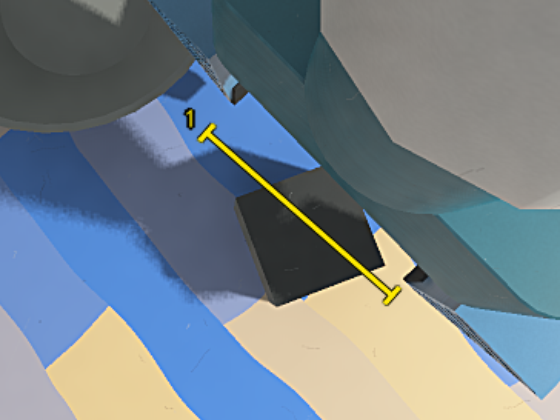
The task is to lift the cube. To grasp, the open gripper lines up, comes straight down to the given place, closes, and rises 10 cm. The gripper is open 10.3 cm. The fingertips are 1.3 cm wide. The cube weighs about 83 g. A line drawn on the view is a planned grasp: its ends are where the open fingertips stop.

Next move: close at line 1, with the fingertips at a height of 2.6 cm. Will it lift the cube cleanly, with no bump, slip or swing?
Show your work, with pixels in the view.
Open fingertips: [206, 132] and [392, 295]
Way in: clear.
The fingers overlap it by 1.9 cm from their tips.
Width at the pads: 5.3 cm
Once gripped, the pads press on it about 10° from head-on.
Weight: about 83 g
Center of mass: [303, 234], 0.6 cm horizontally from the middle of where it's gripped
The pads can hold that.
Answer: Yes
